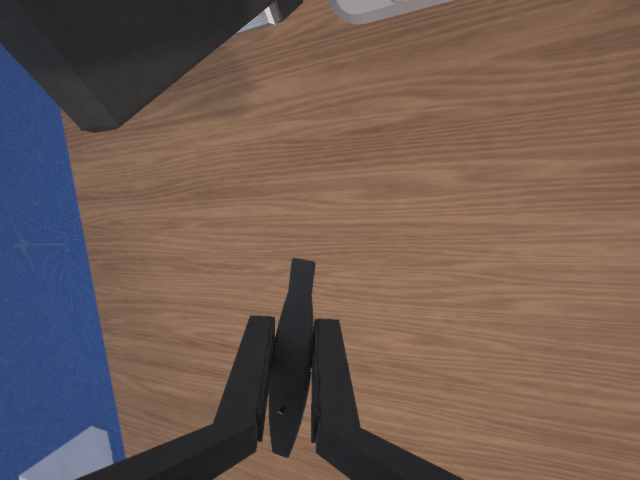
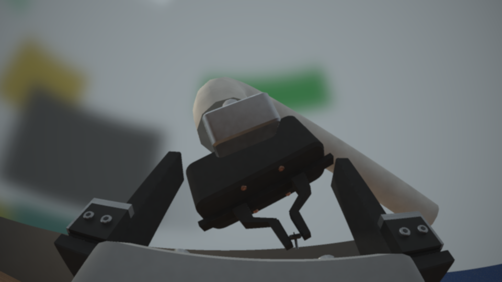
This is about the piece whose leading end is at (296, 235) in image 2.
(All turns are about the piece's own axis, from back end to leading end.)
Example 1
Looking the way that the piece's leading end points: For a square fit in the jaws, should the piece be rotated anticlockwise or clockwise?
Clockwise
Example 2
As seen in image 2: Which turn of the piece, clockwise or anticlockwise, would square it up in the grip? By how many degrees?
19 degrees anticlockwise
